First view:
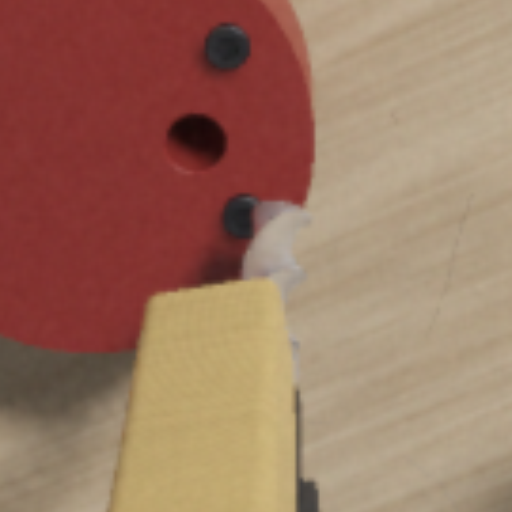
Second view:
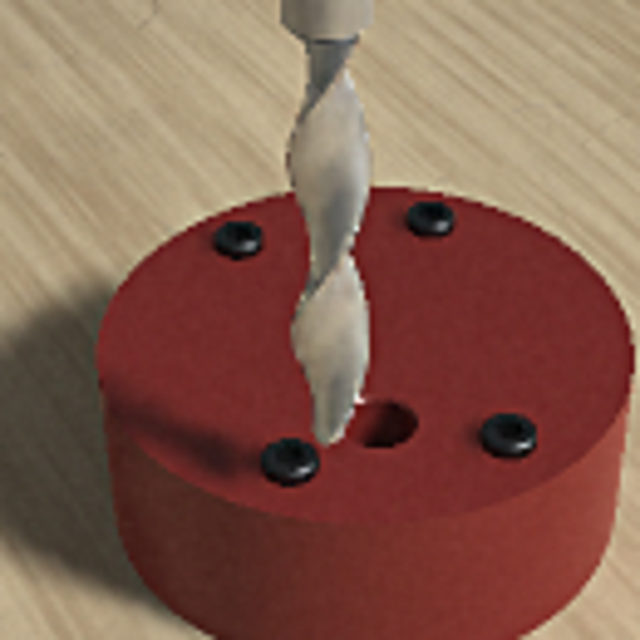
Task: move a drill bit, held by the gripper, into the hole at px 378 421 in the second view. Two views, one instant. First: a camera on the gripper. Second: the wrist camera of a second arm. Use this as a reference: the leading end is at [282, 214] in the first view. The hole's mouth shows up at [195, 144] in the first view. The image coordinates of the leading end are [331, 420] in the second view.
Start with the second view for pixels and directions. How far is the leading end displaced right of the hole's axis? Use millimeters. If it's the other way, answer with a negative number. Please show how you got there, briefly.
Leading end at [331, 420], hole at [378, 421]
Gap along the axis ≈ 11.2 mm
Pushed straight in, it lands at [331, 498]
Its miss has a component of 46.1 px left
Scale that way ≈ 9.02 px/mm
Offset = 46.1 / 9.02 = 5.1 mm
Answer: -5.1
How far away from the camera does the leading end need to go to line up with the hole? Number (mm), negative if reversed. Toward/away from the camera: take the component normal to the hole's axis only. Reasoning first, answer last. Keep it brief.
The second view: leading end at [331, 420], hole at [378, 421]
The first view: leading end at [282, 214], hole at [195, 144]
Let g be the gap along the axis, d the offset away from the second view's camera, and s the offset to the right in the second view
s ≈ -5.1 mm
In the second view it looks 0.0 mm out along the axis: 0.75 g + 0.66 d + 0.01 s = 0.0
In the first view it looks 13.1 mm across the axis (right is positive): -1.0 d - 0.07 s = 13.1
Solving: g = 11.3 mm, d = -12.7 mm
Answer: 12.7
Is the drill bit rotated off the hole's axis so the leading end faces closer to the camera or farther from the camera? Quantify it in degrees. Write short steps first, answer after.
Leading end at [331, 420]
30 mm back along its center line: [328, 174]
If it were straight, that would be at [327, 183]
The difference has a component of 8.6 px farther from the camera
At about 5.86 px/mm, that's 8.6 / 5.86 = 1.5 mm
Its back end leans asin(1.5 / 30) = 3° that way, so its leading end points closer to the camera
Answer: 3° closer
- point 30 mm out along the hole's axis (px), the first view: [183, 220]
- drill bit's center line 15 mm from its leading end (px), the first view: [276, 255]
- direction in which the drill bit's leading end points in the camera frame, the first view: [0.05, -0.32, 0.95]
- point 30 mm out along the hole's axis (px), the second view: [379, 203]
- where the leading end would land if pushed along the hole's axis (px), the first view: [283, 186]
